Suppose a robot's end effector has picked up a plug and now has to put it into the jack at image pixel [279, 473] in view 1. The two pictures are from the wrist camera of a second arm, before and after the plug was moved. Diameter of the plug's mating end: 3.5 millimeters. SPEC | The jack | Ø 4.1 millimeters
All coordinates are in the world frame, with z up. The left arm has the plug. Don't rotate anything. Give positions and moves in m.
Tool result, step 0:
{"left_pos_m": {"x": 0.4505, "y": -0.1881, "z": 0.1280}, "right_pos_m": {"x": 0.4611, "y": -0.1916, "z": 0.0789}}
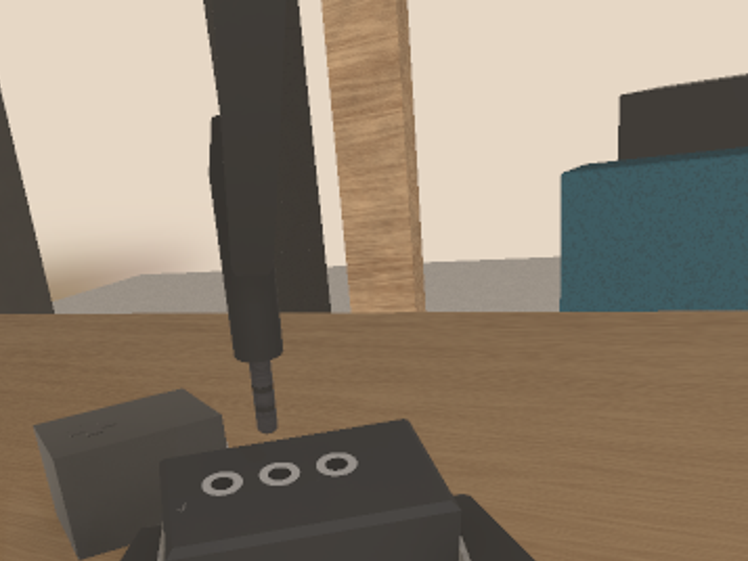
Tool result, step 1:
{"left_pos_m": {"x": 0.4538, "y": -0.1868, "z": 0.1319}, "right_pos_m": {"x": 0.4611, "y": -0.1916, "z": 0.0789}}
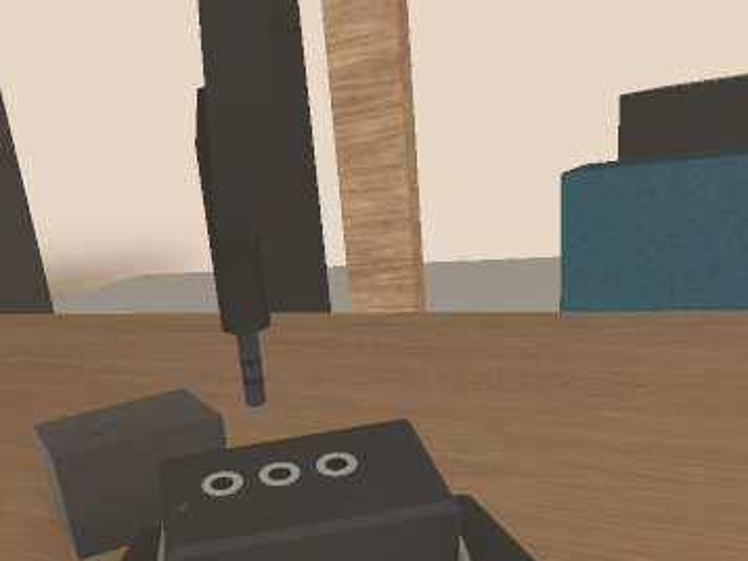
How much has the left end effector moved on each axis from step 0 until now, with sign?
{"x": 0.0033, "y": 0.0013, "z": 0.0039}
